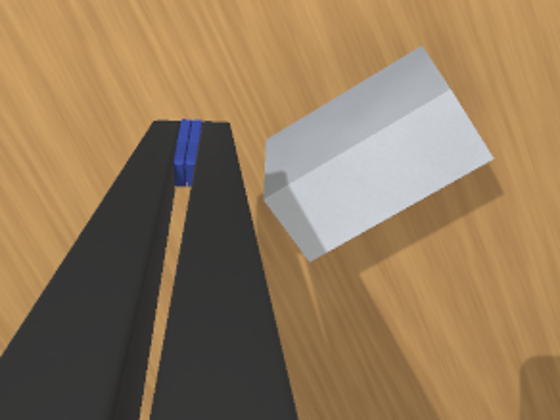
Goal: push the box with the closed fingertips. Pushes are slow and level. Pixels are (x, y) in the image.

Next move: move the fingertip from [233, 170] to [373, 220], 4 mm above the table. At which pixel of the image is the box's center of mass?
[368, 148]

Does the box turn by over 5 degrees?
Yes.
